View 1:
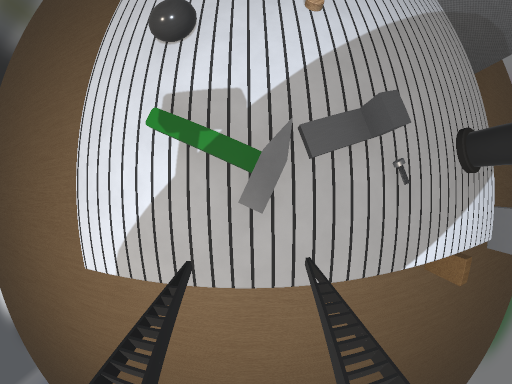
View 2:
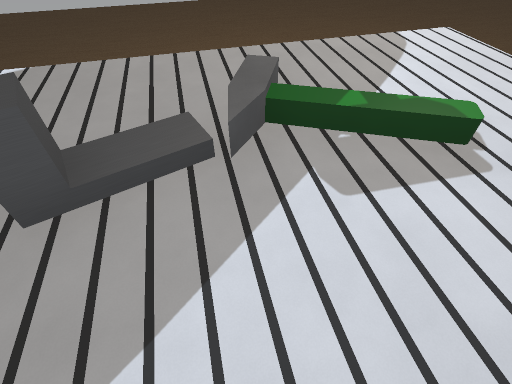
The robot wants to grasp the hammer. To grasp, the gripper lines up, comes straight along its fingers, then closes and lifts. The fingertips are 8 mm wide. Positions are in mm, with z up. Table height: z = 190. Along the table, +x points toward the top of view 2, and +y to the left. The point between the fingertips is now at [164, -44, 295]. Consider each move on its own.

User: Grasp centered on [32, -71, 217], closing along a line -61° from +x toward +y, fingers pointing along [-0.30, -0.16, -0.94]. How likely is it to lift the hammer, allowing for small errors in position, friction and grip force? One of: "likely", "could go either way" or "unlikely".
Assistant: unlikely

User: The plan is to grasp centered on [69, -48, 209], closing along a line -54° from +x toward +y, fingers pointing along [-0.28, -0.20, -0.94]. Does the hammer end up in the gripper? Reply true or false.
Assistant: false
